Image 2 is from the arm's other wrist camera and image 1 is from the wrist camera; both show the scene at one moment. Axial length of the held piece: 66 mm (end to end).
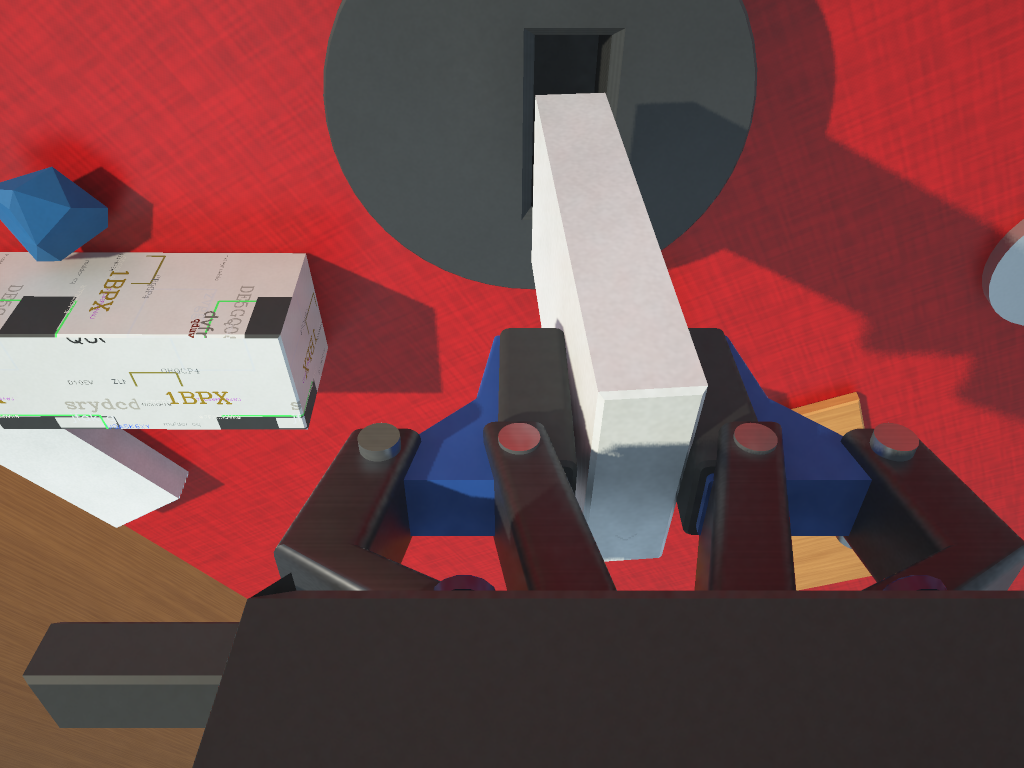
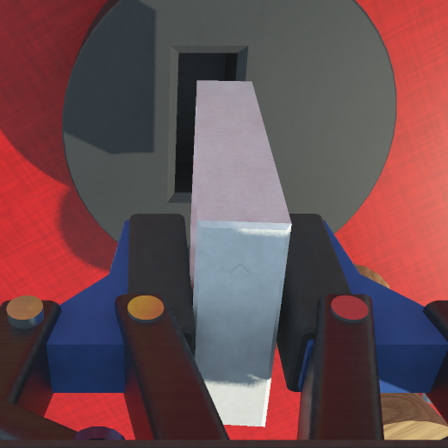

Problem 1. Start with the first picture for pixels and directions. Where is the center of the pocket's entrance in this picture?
[568, 133]

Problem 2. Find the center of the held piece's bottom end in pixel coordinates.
[564, 182]

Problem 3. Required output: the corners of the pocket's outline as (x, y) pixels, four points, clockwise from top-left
[535, 39], [613, 39], [596, 211], [531, 211]

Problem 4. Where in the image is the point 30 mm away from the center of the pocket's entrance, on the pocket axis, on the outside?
[578, 222]

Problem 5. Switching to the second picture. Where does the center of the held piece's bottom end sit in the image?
[219, 155]

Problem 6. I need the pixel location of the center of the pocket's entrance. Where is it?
[205, 129]

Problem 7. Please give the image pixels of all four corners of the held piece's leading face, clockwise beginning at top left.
[199, 82], [248, 83], [236, 220], [193, 219]

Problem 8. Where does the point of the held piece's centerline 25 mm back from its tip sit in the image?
[223, 203]

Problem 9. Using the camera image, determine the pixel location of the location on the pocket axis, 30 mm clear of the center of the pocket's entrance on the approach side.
[217, 177]

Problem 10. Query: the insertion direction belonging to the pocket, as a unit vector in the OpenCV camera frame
[0.00, -0.50, 0.86]

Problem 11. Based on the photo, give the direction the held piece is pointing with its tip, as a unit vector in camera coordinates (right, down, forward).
[0.08, -0.50, 0.86]

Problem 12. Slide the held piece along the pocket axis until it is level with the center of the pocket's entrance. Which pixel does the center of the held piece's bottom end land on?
[211, 129]

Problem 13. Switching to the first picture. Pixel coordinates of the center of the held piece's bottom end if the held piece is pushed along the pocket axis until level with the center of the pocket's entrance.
[560, 133]

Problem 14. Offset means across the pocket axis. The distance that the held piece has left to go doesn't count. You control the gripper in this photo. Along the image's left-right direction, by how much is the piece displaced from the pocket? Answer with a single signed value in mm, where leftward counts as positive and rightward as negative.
+2 mm

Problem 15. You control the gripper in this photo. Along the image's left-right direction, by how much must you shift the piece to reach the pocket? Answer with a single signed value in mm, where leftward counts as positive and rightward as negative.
-2 mm

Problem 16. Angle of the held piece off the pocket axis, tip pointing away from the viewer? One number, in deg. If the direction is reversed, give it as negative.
-1

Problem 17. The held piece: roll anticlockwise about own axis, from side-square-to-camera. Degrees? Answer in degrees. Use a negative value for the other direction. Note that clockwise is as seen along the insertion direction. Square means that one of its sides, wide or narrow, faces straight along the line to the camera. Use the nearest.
-14

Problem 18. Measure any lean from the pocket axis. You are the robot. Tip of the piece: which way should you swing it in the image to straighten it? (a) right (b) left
a

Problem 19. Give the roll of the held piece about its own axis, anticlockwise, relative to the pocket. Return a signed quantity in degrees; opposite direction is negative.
0
